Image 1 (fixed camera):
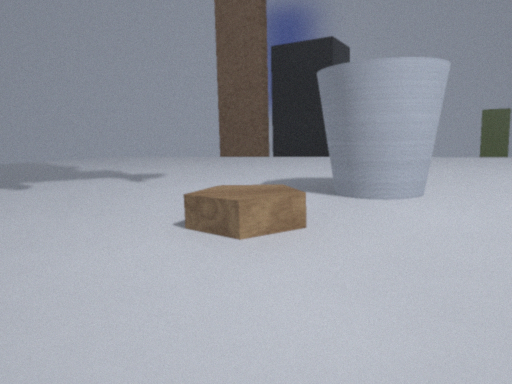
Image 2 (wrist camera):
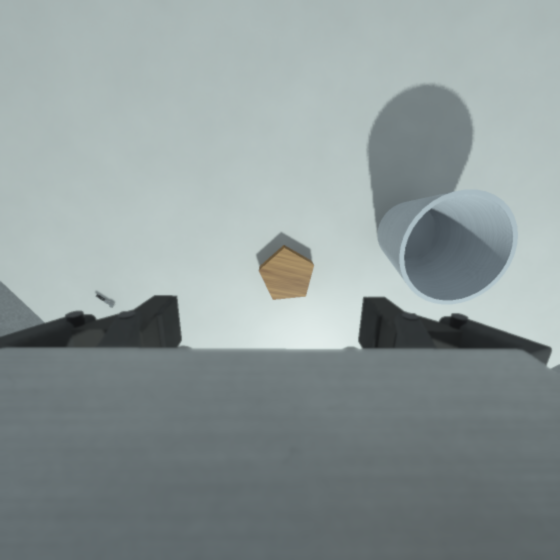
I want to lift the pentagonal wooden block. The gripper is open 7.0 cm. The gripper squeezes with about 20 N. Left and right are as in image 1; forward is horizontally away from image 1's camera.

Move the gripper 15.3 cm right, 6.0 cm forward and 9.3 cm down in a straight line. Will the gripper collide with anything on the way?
No.
